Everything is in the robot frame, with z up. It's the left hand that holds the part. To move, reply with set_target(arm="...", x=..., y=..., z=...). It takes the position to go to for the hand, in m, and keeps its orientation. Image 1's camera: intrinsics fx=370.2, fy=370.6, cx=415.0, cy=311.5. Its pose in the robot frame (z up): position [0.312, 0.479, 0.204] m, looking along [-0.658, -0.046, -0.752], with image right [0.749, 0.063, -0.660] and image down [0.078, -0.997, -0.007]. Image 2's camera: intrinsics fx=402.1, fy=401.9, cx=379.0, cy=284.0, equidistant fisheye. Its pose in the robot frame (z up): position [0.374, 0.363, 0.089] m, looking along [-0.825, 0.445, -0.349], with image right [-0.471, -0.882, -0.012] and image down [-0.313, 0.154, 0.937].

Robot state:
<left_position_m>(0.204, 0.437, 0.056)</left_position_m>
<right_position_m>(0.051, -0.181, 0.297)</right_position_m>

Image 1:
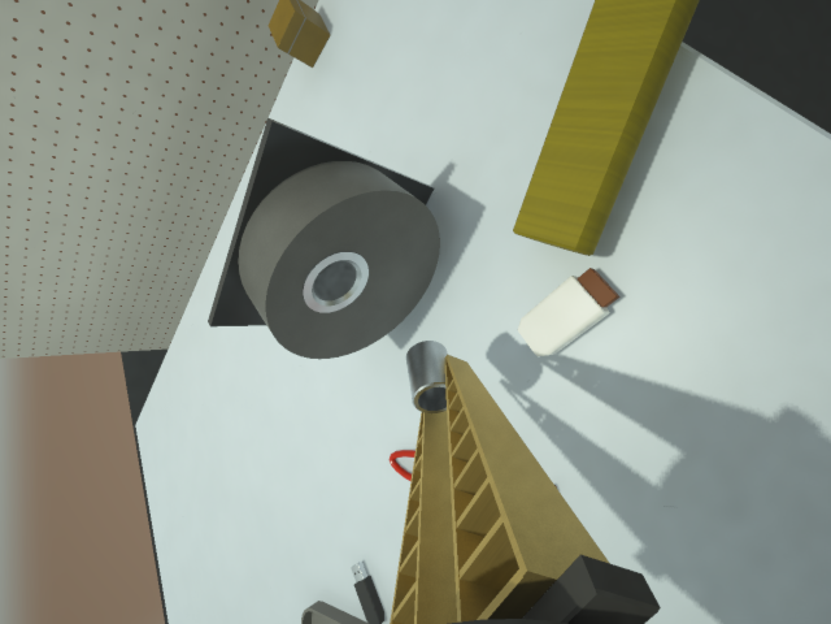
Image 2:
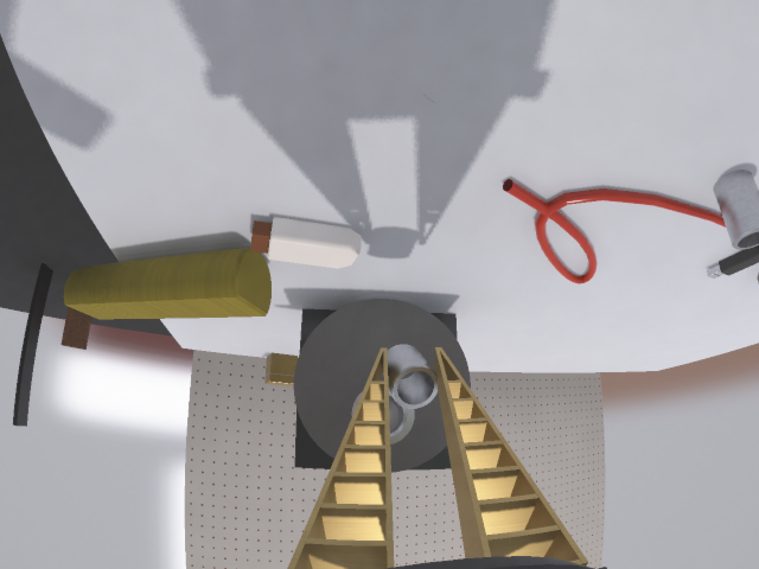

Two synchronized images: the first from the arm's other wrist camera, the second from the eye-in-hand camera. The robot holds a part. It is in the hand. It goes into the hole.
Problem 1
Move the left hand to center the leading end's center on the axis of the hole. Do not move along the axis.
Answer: set_target(arm="left", x=0.206, y=0.441, z=0.079)
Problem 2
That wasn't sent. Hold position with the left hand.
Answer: set_target(arm="left", x=0.204, y=0.437, z=0.056)
